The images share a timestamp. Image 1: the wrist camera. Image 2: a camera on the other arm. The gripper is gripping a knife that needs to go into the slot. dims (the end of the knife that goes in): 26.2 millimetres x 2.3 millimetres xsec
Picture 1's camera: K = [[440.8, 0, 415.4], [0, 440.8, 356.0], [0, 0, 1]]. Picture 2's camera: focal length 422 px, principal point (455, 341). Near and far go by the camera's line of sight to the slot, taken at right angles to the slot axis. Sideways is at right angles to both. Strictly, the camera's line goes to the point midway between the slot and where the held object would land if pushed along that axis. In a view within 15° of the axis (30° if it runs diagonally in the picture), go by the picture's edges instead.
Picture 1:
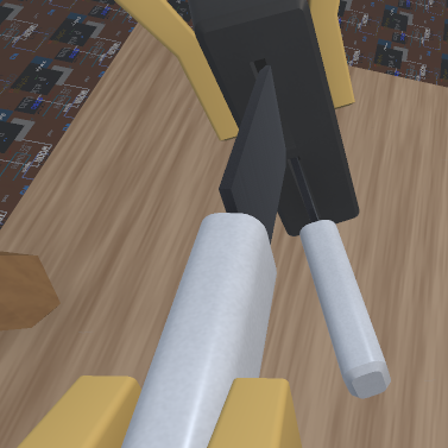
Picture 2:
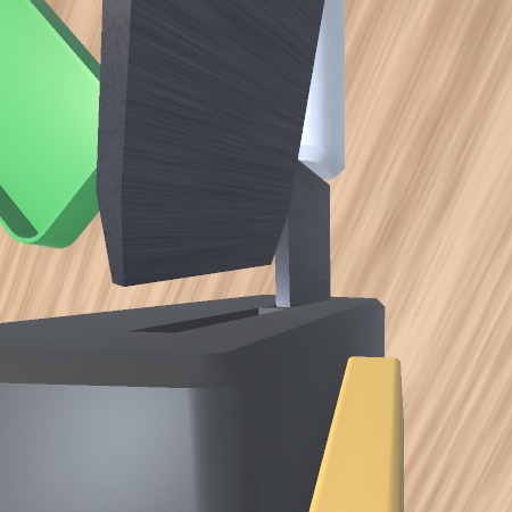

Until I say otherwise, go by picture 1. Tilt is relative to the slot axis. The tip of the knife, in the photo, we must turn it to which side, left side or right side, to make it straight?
left

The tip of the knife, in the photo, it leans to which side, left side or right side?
right

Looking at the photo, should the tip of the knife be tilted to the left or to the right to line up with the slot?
To the left.

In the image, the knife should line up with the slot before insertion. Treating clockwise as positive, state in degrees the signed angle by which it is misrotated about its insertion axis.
+9°

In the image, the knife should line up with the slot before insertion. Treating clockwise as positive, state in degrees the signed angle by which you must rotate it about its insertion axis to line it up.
-9°

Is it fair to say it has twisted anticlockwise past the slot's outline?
No

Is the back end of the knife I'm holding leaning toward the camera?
Yes.

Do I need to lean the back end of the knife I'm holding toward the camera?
No.

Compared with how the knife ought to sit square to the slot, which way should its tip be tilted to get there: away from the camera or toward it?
Toward it

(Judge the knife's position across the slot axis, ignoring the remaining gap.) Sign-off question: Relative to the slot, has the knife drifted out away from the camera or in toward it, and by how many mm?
In toward the camera, 2.8 mm
